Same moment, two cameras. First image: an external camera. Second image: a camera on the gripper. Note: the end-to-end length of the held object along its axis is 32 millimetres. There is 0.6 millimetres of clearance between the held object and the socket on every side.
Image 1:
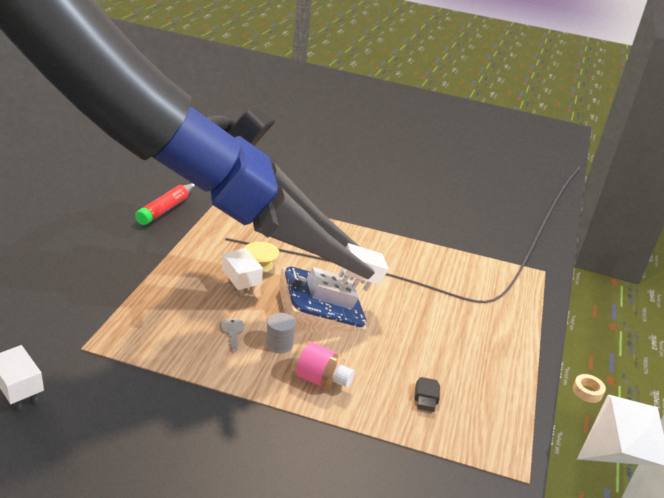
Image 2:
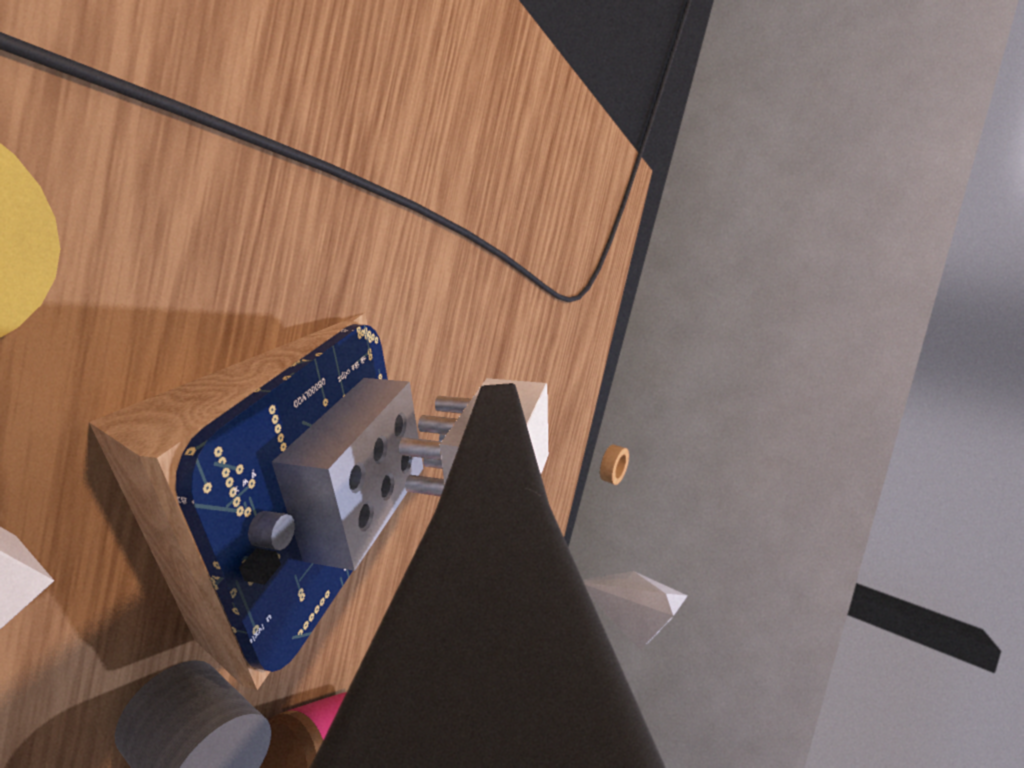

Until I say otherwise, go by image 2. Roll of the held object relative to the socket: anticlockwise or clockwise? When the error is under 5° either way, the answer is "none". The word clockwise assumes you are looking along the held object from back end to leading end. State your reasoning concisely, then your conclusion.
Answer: Across its leading end, its midline runs from x=421, y=418 to x=427, y=463
Matched to the socket, that would run from x=420, y=418 to x=427, y=463
So it's rolled about 1° clockwise
Answer: none
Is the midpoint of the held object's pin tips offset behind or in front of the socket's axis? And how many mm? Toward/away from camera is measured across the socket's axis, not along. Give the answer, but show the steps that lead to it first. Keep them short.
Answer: Image 2: leading end at x=424, y=441, socket at x=384, y=468
Image 1: leading end at x=352, y=283, socket at x=335, y=282
Let g be the gap along the axis, d the offset away from image 2's camera, and s the offset downward in image 2
s ≈ -8.6 mm
In image 2 it looks 9.9 mm out along the axis: 0.89 g + 0.45 d + 0.01 s = 9.9
In image 1 it looks 14.1 mm across the axis (right is positive): 0.99 d - 0.16 s = 14.1
Solving: g = 4.7 mm, d = 12.9 mm
Answer: Behind, 12.9 mm
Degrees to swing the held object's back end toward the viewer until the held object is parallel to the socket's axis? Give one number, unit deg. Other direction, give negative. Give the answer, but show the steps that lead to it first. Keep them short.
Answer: If it were straight, the held object would be seen about 67° from end-on
It's seen about 67° from end-on
Its back end leans 67 - 67 = 0°
Answer: 0
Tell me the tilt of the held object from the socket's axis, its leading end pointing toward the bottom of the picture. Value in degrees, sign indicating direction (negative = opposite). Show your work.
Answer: Leading end at x=424, y=441
10 mm back along its center line: x=456, y=445
If it were straight, that would be at x=456, y=444
The difference has a component of 0.3 px toward the bottom of the picture
At about 3.56 px/mm, that's 0.3 / 3.56 = 0.1 mm
Its back end leans asin(0.1 / 10) = 1° that way, so its leading end points toward the top of the picture
Answer: -1
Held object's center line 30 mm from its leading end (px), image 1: x=367, y=258
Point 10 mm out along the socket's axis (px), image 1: x=340, y=273
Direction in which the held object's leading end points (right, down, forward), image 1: [-0.43, 0.79, 0.44]
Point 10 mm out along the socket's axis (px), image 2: x=419, y=472
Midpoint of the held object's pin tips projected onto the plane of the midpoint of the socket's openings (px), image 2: x=409, y=439
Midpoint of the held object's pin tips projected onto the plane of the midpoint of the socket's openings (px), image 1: x=350, y=286
